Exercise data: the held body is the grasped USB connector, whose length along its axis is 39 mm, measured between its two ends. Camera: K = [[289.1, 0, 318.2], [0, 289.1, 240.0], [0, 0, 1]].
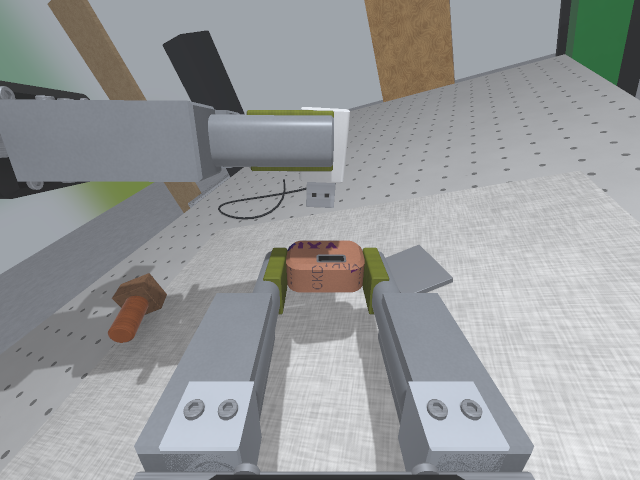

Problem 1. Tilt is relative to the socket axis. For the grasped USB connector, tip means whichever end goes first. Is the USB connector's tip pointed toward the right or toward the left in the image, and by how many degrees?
Toward the left, 3.0°
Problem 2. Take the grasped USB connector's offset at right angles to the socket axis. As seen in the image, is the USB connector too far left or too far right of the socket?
Too far left
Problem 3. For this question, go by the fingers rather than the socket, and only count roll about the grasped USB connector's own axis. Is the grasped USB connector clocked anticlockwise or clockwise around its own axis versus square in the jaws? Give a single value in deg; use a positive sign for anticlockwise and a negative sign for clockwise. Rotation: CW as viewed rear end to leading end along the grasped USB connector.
+0.5
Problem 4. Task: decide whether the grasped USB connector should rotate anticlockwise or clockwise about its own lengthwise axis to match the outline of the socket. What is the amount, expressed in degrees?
Clockwise, 0.4°
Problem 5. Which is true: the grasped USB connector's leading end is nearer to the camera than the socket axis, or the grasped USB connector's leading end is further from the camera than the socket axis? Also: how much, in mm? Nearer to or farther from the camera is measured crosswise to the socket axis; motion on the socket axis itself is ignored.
Nearer, 1 mm
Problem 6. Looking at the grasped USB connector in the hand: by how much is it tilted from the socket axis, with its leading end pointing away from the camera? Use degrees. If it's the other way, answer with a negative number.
+0.1
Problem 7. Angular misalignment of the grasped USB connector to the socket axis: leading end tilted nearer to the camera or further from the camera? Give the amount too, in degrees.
Further, 0.1°
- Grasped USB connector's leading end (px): (319, 205)
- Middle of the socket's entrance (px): (331, 258)
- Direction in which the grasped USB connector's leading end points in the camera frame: [-0.05, 0.86, 0.50]
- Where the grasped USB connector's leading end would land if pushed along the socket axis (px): (319, 259)
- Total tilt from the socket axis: 3.0°
